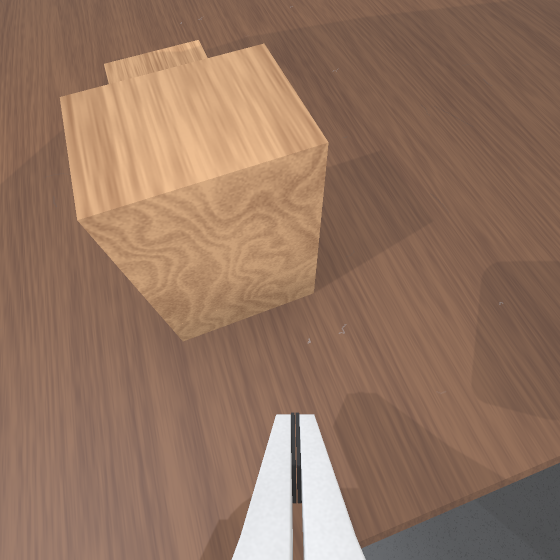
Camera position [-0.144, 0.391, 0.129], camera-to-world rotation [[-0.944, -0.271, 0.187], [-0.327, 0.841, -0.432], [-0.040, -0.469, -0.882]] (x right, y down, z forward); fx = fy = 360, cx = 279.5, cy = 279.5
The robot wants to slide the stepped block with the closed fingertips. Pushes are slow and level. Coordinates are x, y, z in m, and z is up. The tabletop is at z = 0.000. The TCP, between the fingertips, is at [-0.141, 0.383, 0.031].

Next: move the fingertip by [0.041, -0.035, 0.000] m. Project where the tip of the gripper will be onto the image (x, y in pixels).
[205, 270]

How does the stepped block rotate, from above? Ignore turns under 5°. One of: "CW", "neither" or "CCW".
neither

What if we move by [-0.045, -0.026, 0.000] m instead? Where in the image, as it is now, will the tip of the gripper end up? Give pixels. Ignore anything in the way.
[490, 387]

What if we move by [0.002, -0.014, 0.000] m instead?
[303, 373]
